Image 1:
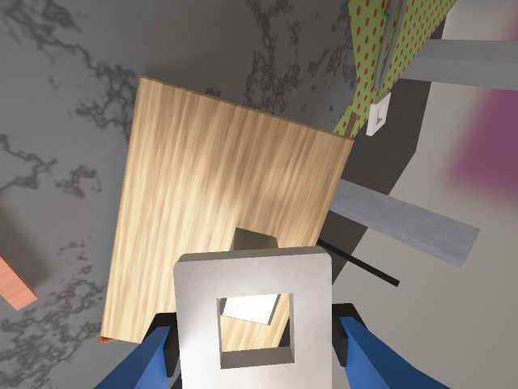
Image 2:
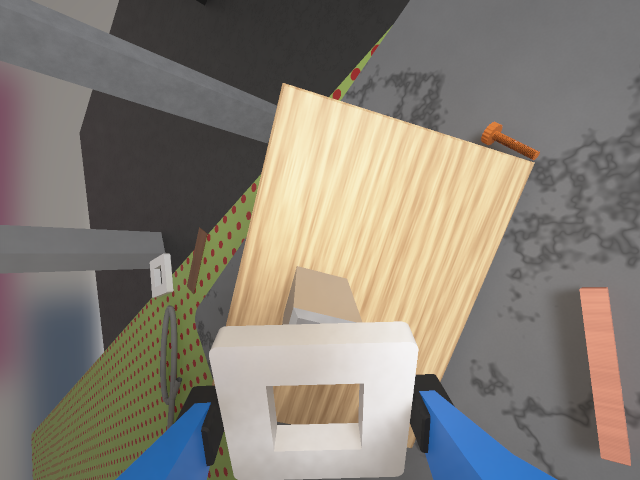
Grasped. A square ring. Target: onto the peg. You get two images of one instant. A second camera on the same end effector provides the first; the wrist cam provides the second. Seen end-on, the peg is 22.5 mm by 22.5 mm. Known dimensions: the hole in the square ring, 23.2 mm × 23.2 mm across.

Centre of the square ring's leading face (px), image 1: [255, 317]
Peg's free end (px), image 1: [251, 300]
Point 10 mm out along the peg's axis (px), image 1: [251, 318]
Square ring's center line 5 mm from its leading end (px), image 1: [256, 326]
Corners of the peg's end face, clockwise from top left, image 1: [234, 275], [280, 285], [267, 324], [222, 314]
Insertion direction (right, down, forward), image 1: [-0.04, -0.27, 0.96]
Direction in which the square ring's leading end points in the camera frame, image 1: [-0.07, -0.12, 0.99]
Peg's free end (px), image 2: [319, 350]
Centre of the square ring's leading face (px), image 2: [316, 394]
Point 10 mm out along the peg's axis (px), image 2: [320, 370]
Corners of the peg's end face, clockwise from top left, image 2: [297, 317], [356, 331], [338, 381], [282, 369]
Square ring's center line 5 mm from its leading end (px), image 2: [316, 410]
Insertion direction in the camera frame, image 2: [-0.04, -0.25, 0.97]
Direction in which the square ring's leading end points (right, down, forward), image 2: [-0.01, -0.40, 0.92]
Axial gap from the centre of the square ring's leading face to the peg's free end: 14.3 mm
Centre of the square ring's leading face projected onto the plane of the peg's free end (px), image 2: [315, 362]
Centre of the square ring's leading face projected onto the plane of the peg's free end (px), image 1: [254, 291]
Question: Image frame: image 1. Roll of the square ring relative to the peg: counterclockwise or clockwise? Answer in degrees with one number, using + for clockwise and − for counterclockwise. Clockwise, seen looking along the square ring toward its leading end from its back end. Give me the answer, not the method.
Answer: -18
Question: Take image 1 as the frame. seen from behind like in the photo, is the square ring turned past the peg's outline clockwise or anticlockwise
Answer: anticlockwise
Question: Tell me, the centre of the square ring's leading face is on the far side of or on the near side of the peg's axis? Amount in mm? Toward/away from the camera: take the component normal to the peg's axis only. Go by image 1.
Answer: 4.2 mm to the near side
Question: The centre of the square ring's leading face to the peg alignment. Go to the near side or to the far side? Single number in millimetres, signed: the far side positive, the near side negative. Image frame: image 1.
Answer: 4.2
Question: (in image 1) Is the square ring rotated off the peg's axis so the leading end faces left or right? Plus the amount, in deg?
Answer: 2° left
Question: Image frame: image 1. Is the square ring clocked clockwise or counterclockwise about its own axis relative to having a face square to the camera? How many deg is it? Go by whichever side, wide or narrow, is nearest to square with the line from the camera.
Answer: 3° clockwise
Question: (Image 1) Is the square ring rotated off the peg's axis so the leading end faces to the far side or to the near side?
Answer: Far side
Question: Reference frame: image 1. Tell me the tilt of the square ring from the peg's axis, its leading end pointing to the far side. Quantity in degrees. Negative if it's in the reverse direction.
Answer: 9
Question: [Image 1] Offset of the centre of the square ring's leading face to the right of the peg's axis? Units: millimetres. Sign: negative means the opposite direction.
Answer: 1.3
